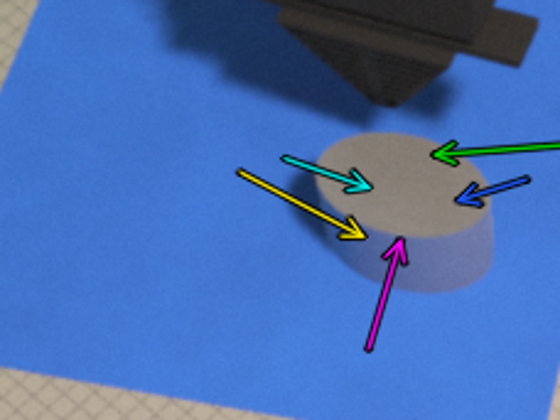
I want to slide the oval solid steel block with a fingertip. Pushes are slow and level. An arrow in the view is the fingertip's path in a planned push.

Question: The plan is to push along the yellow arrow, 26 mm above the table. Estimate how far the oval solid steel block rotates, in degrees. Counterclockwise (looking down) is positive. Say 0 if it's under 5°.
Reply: 19

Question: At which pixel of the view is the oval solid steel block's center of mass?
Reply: (405, 213)

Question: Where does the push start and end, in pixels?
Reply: From (240, 172) to (362, 236)
